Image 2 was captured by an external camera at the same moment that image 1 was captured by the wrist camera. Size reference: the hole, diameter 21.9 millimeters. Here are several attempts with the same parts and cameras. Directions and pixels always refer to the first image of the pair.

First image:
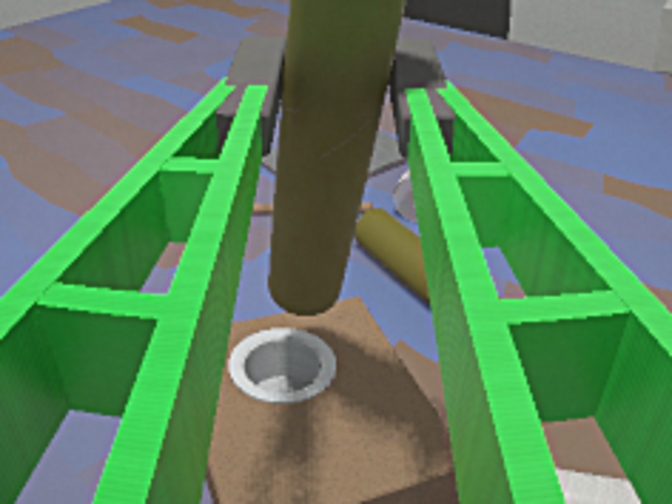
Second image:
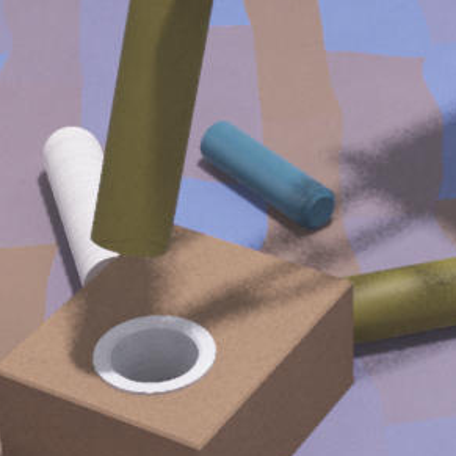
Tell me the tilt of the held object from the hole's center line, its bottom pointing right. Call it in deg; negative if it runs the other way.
-4.2
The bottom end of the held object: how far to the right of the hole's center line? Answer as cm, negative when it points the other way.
0.66
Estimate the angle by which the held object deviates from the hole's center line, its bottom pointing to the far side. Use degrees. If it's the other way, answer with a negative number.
20.6
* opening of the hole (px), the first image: (282, 363)

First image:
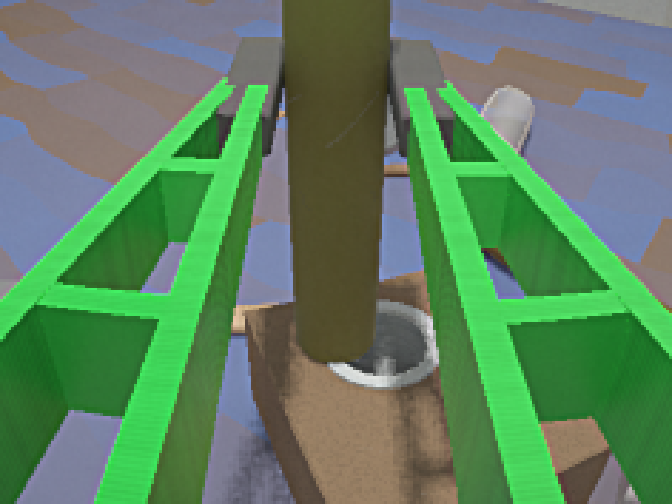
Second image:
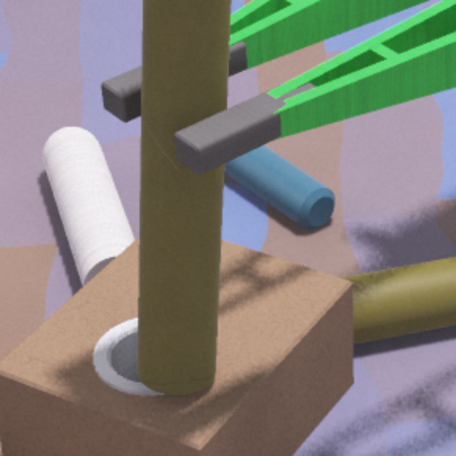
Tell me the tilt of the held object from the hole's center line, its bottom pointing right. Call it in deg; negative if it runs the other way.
0.3
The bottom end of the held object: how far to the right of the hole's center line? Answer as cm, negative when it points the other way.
-1.11
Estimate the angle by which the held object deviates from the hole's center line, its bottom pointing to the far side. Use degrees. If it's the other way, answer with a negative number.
5.3
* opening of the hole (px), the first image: (381, 341)

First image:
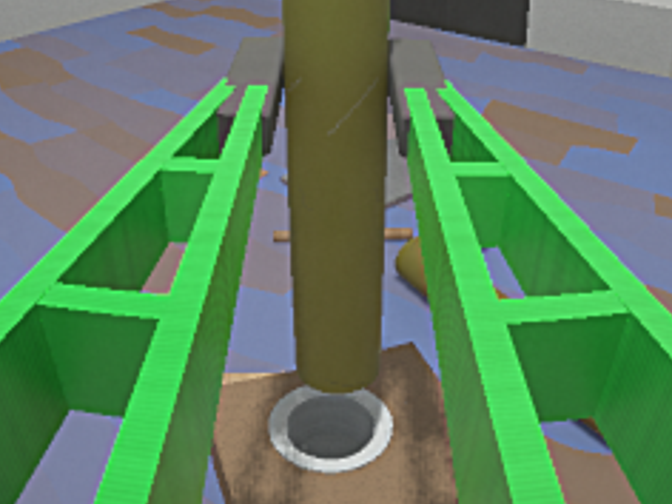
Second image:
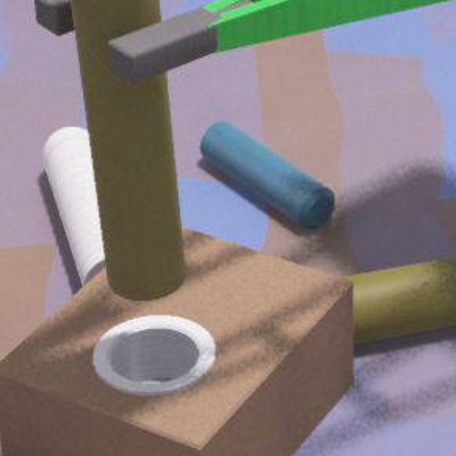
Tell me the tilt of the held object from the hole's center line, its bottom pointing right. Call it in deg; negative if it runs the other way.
0.7
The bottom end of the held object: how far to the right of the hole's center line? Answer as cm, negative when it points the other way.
0.16
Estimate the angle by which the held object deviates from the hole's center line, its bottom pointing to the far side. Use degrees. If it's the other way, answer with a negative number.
-2.2
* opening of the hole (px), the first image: (330, 424)

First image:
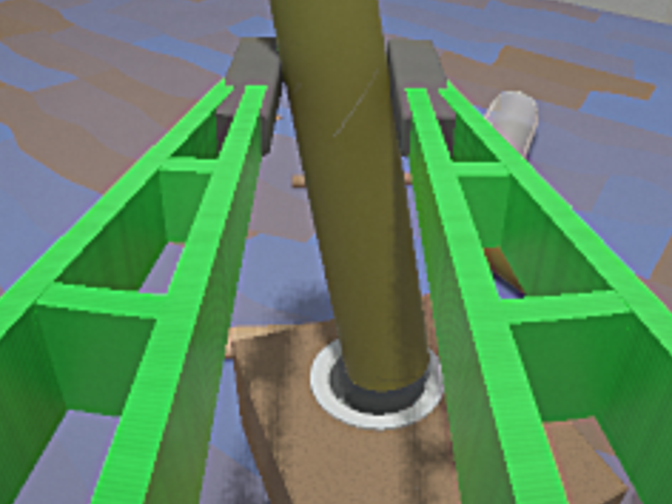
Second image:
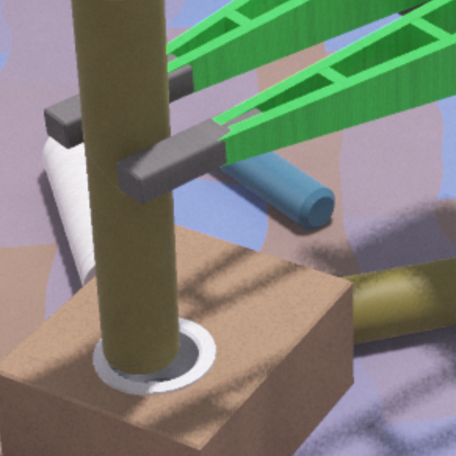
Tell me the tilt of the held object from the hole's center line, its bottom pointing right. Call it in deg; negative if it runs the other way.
10.7
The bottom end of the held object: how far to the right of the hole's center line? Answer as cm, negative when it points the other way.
0.18
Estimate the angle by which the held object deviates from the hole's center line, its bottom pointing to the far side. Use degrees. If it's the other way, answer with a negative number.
-4.3
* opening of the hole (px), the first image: (378, 376)

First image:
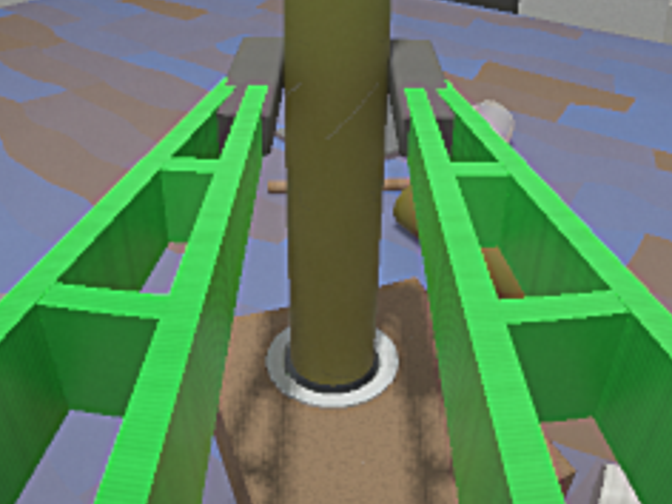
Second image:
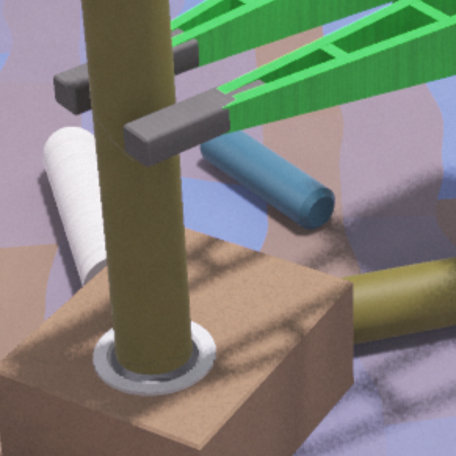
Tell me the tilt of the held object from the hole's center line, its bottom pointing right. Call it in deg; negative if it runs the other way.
0.0
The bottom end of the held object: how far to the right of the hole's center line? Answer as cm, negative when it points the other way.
0.00
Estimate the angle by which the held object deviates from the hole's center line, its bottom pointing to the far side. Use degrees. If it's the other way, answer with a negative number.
0.0
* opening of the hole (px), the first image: (332, 358)

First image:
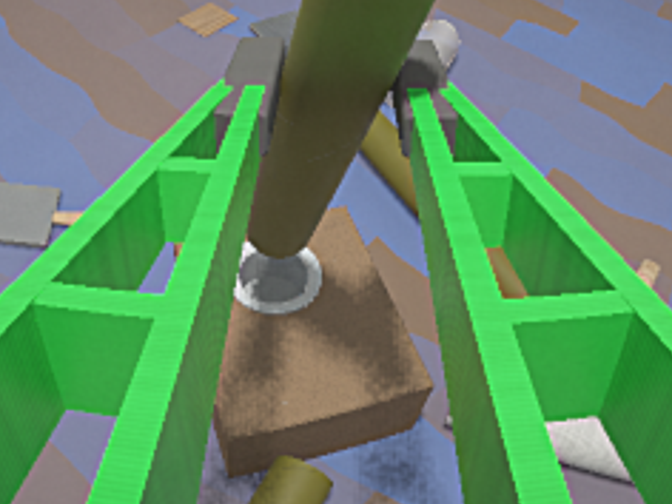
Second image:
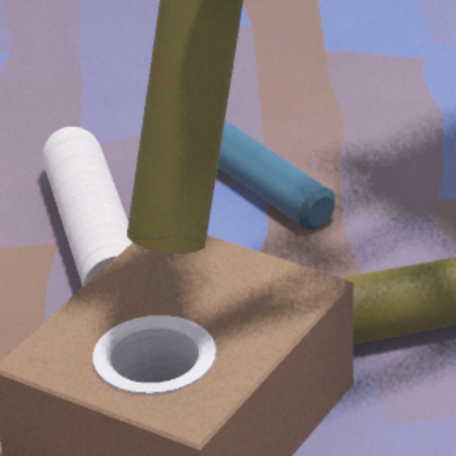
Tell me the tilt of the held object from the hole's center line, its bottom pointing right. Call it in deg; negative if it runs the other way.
-6.0
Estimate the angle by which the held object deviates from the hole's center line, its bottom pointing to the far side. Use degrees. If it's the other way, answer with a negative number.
18.9
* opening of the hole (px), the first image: (273, 273)
